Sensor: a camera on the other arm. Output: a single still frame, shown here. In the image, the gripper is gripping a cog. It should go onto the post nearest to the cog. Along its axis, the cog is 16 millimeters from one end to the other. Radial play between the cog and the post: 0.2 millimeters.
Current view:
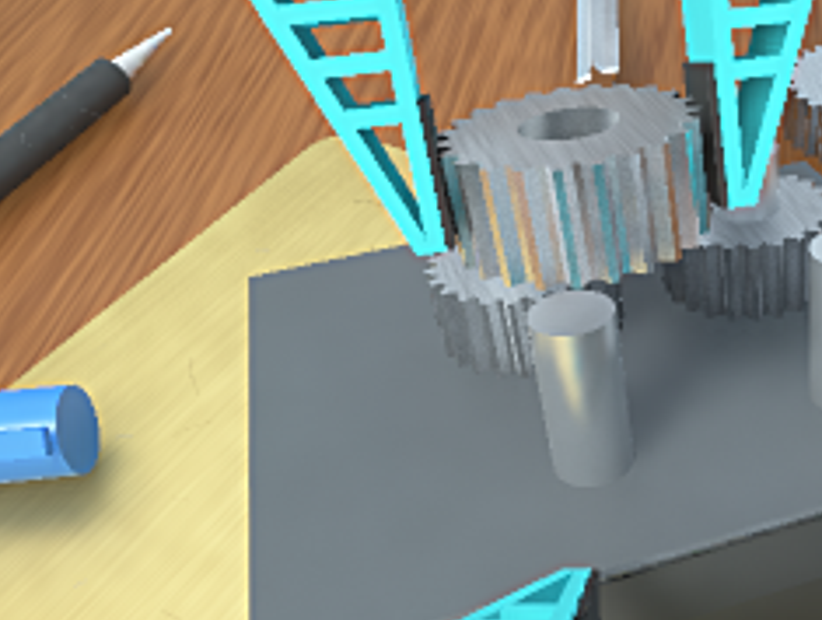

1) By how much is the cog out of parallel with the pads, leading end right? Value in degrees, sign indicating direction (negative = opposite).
2
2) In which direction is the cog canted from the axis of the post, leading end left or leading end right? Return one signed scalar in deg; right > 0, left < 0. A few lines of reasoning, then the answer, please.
Leading end at (586, 232)
10 mm back along its center line: (575, 167)
If it were straight, that would be at (577, 168)
The difference has a component of 1.3 px left
At about 7.0 px/mm, that's 1.3 / 7.0 = 0.2 mm
Its rear end leans asin(0.2 / 10) = 1° that way, so its leading end points right
Answer: 1
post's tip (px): (570, 312)
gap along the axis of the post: 12.9 mm
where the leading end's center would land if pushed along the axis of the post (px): (596, 307)
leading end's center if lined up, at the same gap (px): (558, 237)
